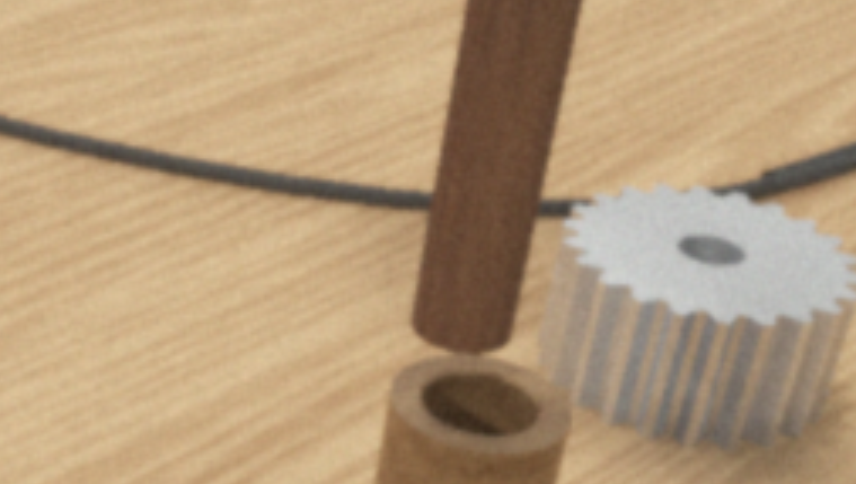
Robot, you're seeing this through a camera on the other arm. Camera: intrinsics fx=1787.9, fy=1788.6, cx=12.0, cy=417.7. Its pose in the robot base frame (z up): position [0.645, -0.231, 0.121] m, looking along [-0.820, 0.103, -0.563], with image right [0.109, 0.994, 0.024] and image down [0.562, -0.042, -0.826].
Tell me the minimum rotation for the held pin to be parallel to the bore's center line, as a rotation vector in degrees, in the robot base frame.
[0, 0, 0]
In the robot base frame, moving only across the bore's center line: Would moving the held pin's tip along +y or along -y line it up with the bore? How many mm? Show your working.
Move right ≈ 2.9 mm, along [0.41, 0.91, 0.00]
Move farther from the camera ≈ 1.2 mm, along [-0.91, 0.41, 0.00]
y: 2.9 × 0.91 + 1.2 × 0.41 = 3.1 mm
Answer: 3.1 mm +y
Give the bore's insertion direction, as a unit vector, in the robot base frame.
[0.00, 0.00, -1.00]
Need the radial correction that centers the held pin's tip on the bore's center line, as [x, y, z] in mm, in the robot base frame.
[0.0, 3.2, 0.0]
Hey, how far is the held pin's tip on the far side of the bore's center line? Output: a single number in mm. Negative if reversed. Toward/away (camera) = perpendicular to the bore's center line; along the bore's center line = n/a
-1.2
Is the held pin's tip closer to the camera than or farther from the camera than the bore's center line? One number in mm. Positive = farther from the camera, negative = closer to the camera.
-1.2
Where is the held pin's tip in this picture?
(460, 327)
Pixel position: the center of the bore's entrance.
(480, 401)
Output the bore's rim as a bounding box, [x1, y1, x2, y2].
[423, 370, 538, 434]
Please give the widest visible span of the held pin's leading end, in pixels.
103
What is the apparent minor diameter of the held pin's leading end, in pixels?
50
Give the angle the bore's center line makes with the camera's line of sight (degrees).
58
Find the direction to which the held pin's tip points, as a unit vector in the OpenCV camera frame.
[-0.02, 0.83, 0.56]
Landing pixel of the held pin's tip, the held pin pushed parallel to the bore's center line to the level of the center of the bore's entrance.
(446, 402)
